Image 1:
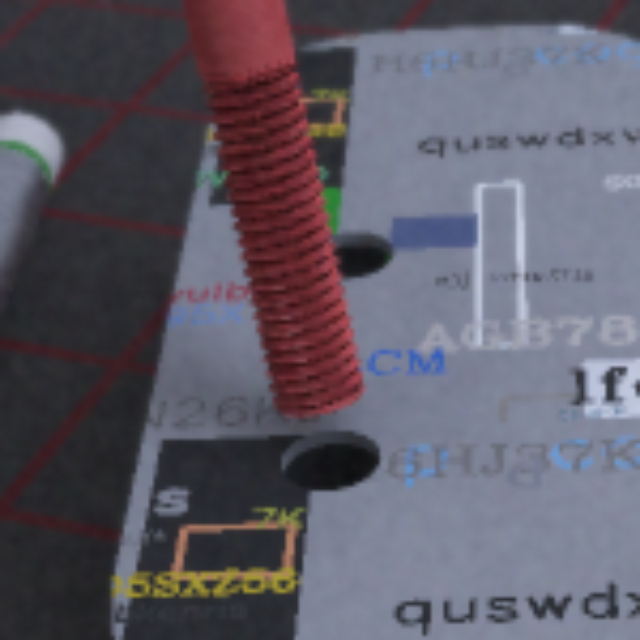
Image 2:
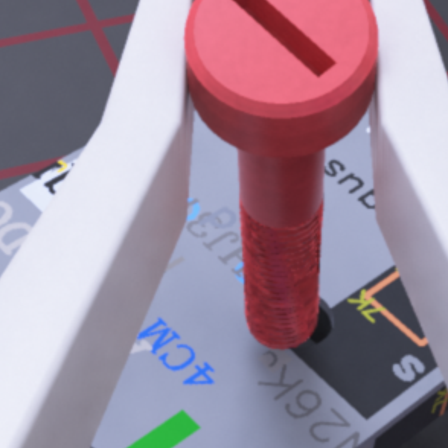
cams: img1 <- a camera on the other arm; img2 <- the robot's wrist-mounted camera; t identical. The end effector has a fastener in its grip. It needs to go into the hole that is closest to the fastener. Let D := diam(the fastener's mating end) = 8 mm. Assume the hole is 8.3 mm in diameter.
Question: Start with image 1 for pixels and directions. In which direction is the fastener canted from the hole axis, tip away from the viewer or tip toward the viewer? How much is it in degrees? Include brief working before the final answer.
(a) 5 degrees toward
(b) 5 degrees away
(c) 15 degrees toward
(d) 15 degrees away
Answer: If it were straight, the fastener would be seen about 55° from end-on
It's seen about 70° from end-on
Its upper end leans 70 - 55 = 15° away from the viewer, so its tip points toward the viewer
So: c
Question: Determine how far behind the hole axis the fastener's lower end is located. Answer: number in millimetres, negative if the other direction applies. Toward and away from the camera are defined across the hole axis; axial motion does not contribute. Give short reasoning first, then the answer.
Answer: Image 1: tip at (320, 399), hole at (331, 459)
Image 2: tip at (281, 316), hole at (296, 317)
Let g be the gap along the axis, d the offset away from image 1's camera, and s the offset to the right in image 1
s ≈ -0.3 mm
In image 1 it looks 5.1 mm out along the axis: 0.8 g + 0.6 d = 5.1
In image 2 it looks -0.2 mm out along the axis: 0.63 g - 0.66 d + 0.41 s = -0.2
Solving: g = 3.7 mm, d = 3.6 mm
So: 3.6
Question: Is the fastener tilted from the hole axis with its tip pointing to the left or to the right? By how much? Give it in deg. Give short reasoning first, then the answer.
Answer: Tip at (320, 399)
30 mm back along its center line: (243, 49)
If it were straight, that would be at (283, 78)
The difference has a component of 36.6 px to the left
At about 12.99 px/mm, that's 36.6 / 12.99 = 2.8 mm
Its upper end leans asin(2.8 / 30) = 5° that way, so its tip points to the right
So: right, 5 degrees
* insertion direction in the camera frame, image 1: [0.06, 0.81, 0.58]
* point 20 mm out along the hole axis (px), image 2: (317, 194)
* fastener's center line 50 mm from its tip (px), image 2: (281, 66)
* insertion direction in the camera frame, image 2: [-0.10, 0.73, 0.68]
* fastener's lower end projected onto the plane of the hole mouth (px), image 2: (278, 337)
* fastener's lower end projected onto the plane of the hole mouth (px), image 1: (324, 434)
